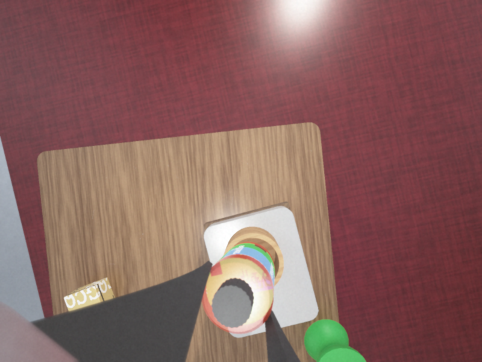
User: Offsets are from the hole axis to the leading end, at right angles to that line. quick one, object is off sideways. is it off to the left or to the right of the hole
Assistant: to the left
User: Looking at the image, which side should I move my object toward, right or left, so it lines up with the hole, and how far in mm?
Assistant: Right, 3.2 mm
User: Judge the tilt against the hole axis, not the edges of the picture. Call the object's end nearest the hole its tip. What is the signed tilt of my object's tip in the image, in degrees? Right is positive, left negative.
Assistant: 7°
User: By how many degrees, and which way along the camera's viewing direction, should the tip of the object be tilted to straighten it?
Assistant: 5° toward the camera
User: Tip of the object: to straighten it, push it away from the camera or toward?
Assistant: Toward
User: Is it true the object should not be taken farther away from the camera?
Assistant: No
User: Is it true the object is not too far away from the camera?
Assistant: Yes
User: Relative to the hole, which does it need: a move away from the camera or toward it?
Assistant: away
